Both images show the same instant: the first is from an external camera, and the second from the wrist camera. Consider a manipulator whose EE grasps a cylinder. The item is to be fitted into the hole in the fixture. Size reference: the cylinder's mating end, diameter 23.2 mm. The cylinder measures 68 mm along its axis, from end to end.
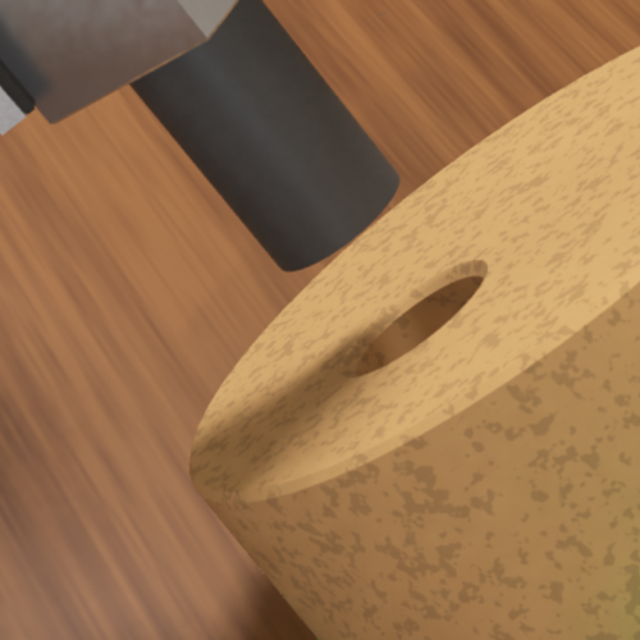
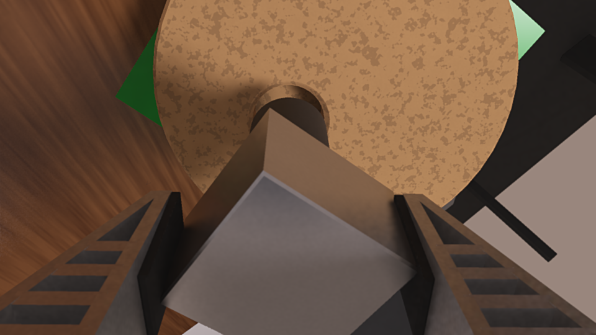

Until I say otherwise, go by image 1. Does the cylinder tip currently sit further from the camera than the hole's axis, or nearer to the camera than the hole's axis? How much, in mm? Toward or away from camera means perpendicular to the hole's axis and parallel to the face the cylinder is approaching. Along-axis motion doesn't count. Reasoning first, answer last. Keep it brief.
Image 1: tip at (338, 220), hole at (413, 318)
Image 2: tip at (288, 133), hole at (288, 121)
Let g be the gap along the axis, d the offset away from image 1's camera, and s the offset to the right in image 1
s ≈ 0.1 mm
In image 1 it looks 18.8 mm out along the axis: 0.96 g + 0.26 d = 18.8
In image 2 it looks 3.6 mm out along the axis: 0.3 g - 0.95 d - 0.06 s = 3.6
Solving: g = 19.0 mm, d = 2.2 mm
Answer: 2.2 mm further
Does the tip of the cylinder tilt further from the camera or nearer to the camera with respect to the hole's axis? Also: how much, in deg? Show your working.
Tip at (338, 220)
30 mm back along its center line: (218, 71)
If it were straight, that would be at (219, 66)
The difference has a component of 2.4 px nearer to the camera
At about 0.89 px/mm, that's 2.4 / 0.89 = 2.7 mm
Its back end leans asin(2.7 / 30) = 5° that way, so its tip points further from the camera
Answer: 5° further
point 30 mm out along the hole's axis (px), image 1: (296, 166)
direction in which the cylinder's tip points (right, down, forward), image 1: [0.61, 0.73, 0.31]
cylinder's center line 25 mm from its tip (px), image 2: (288, 173)
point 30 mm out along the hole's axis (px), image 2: (289, 153)
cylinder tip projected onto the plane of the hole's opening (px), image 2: (288, 115)
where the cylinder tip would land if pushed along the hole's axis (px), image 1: (411, 314)
